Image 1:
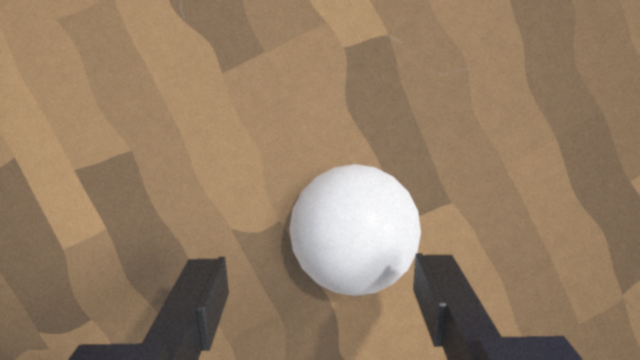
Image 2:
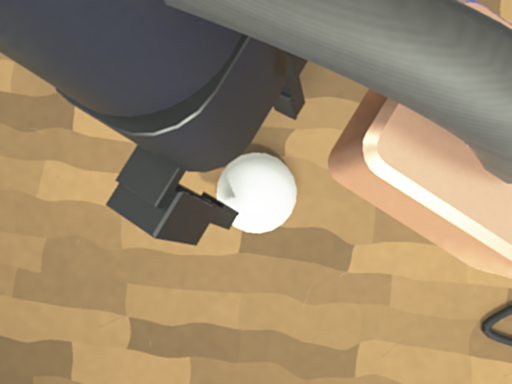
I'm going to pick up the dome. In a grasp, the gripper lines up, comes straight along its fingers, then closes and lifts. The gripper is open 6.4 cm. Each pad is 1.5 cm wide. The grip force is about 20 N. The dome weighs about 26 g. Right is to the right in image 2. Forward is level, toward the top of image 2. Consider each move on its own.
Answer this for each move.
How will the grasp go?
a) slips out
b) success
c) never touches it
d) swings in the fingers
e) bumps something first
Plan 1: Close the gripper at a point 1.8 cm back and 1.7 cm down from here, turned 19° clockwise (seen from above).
a
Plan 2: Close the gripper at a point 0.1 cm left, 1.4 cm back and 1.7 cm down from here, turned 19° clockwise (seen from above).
a
